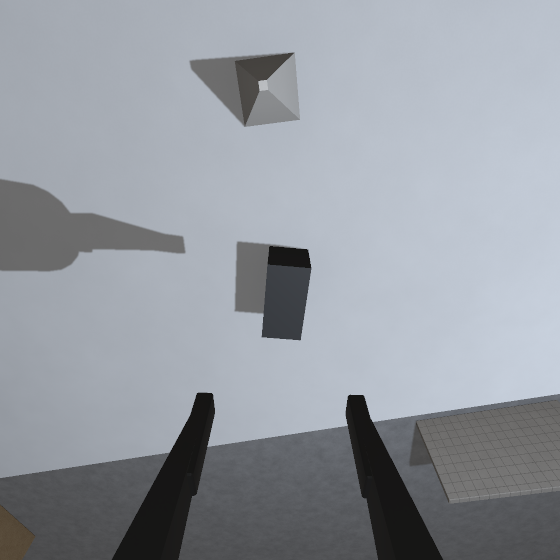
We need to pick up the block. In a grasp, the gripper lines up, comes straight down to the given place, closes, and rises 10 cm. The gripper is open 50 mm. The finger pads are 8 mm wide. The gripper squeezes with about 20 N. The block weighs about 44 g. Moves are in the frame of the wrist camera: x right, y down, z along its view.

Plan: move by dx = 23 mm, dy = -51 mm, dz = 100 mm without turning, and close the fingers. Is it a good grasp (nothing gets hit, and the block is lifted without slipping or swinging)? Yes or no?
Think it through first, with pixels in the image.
Open fingertips: (276, 273) and (350, 274)
Their height above the table: 16 mm
Way in: a finger hits the block at (274, 290).
Answer: No
